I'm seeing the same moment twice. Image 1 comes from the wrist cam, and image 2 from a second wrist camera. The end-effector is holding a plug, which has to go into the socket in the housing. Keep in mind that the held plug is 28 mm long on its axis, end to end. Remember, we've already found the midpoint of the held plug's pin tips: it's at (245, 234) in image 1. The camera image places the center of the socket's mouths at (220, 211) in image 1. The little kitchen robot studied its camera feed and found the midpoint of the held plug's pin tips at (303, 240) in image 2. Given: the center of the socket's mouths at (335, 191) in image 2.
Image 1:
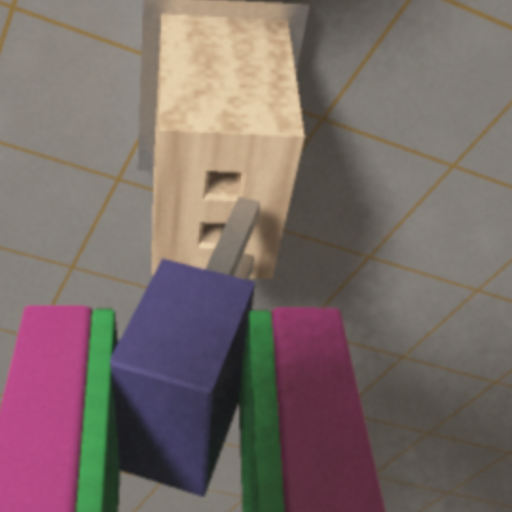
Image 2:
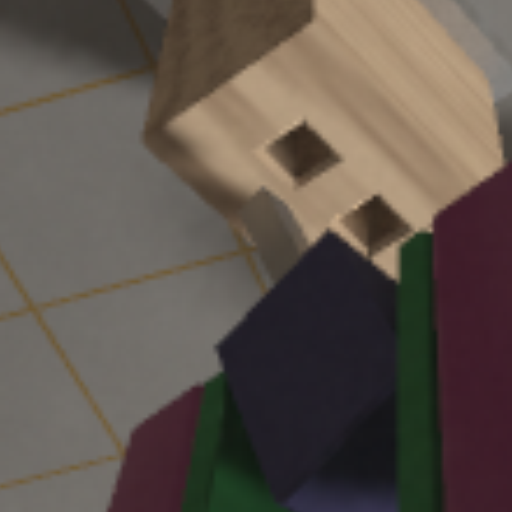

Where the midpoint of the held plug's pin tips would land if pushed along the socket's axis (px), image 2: (304, 210)
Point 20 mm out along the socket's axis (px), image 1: (227, 358)
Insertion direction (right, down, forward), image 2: [-0.05, -0.52, 0.85]
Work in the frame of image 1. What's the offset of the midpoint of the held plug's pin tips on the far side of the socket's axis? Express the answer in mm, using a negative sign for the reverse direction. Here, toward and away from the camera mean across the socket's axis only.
0
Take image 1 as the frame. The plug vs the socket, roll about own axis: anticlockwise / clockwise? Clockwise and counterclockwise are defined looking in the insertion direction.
Anticlockwise
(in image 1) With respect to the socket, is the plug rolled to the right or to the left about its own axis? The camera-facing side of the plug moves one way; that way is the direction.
Left
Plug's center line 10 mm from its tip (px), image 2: (348, 319)
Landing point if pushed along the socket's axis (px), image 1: (244, 213)
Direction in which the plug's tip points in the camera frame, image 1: [0.33, -0.68, 0.66]
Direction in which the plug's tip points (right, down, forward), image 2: [-0.35, -0.35, 0.87]
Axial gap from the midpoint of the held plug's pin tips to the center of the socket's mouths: 3 mm
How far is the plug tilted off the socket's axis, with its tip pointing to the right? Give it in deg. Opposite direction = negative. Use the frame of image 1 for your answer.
19
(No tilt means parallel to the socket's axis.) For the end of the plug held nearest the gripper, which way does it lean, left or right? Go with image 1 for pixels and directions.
left
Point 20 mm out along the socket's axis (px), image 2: (335, 411)
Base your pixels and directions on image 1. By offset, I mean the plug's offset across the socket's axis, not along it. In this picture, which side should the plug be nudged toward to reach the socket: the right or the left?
It should be nudged toward the left.
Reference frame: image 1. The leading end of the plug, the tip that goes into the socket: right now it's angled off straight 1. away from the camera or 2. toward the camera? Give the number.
1
